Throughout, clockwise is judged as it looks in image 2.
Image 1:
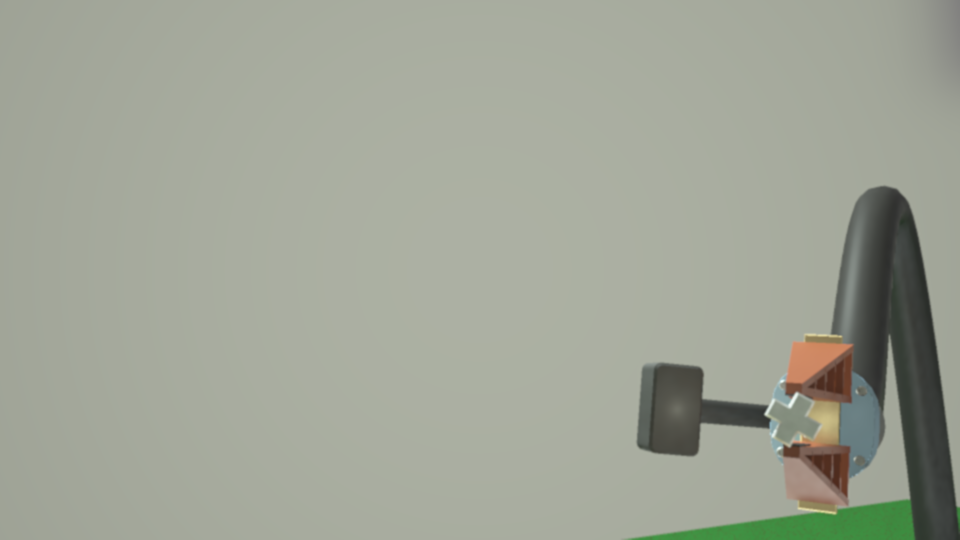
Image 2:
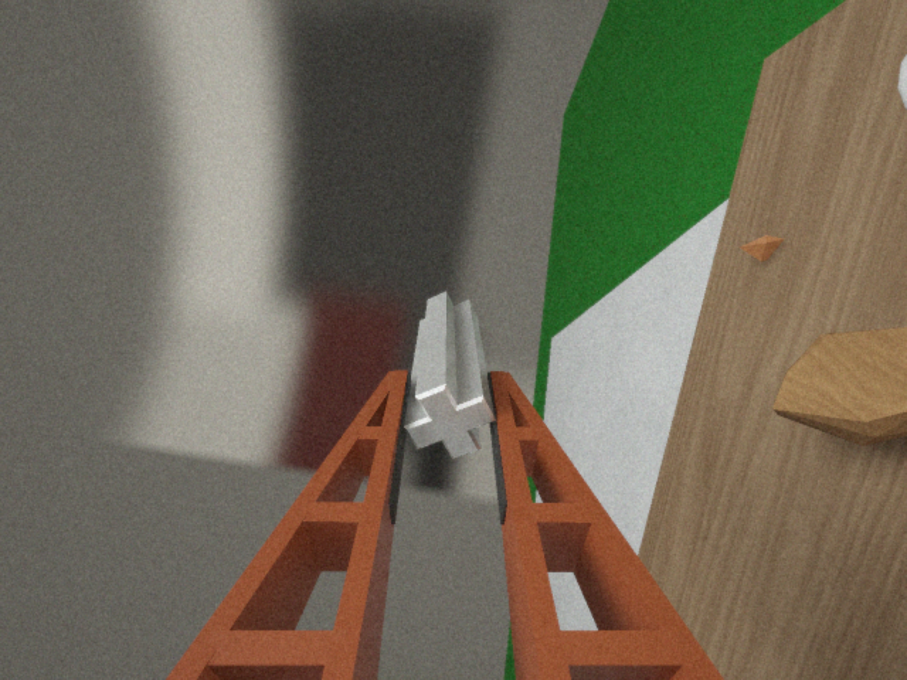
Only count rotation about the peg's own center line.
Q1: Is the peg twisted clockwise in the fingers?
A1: No
